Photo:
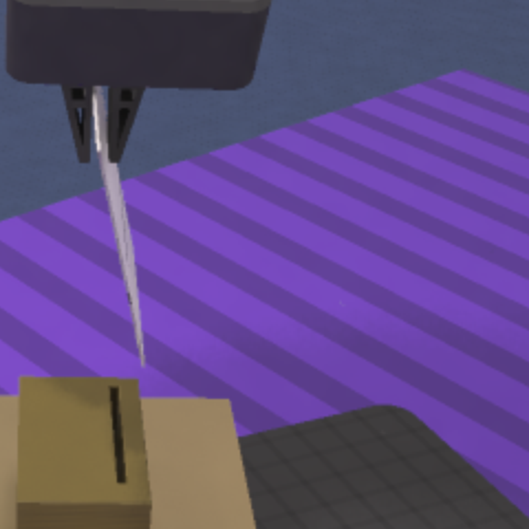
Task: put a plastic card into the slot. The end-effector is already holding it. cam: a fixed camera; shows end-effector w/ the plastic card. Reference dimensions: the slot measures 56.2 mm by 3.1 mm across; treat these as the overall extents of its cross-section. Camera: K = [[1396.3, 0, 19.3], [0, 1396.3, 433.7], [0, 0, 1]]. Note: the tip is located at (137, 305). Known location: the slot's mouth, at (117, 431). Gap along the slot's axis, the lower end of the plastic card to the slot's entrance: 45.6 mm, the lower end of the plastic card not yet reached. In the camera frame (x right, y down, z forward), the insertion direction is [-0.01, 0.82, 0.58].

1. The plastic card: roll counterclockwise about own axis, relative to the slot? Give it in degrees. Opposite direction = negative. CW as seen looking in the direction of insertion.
0

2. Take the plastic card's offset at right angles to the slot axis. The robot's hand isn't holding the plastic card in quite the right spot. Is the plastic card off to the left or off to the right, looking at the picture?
It's off to the right.

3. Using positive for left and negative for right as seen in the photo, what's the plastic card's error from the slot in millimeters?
-3.8 mm

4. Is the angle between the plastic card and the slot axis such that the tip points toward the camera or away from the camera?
Away

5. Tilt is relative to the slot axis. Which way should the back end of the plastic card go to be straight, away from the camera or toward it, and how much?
Away from the camera, 16 degrees.

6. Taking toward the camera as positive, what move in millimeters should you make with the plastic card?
6.3 mm

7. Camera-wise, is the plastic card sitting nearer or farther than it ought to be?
farther

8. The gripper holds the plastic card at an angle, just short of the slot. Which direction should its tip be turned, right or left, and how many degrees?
Left, 11 degrees

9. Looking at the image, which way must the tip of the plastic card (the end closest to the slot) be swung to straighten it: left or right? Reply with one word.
left
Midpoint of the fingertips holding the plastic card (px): (98, 151)
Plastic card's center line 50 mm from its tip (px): (113, 187)
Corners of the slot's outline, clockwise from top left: (109, 386), (118, 386), (126, 482), (117, 482)
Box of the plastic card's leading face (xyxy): [130, 250, 144, 364]
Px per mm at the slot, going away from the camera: 1.7
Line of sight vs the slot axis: 55°
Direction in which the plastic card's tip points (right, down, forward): [0.20, 0.63, 0.75]
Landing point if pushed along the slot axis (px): (129, 422)
